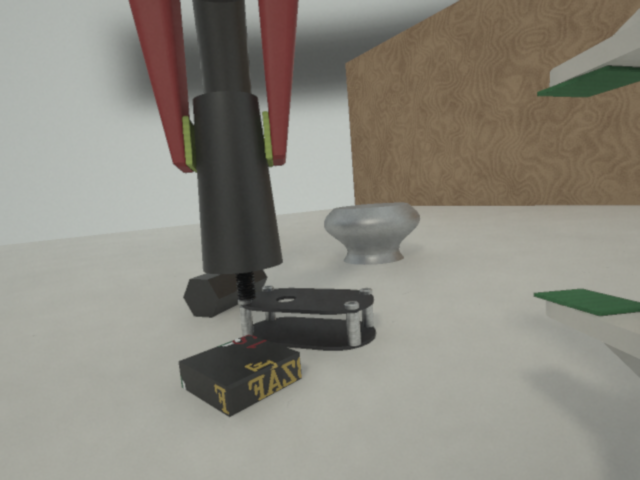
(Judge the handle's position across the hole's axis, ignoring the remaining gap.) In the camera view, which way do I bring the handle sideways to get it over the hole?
To the right
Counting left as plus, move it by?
-16 mm
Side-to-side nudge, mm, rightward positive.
16 mm
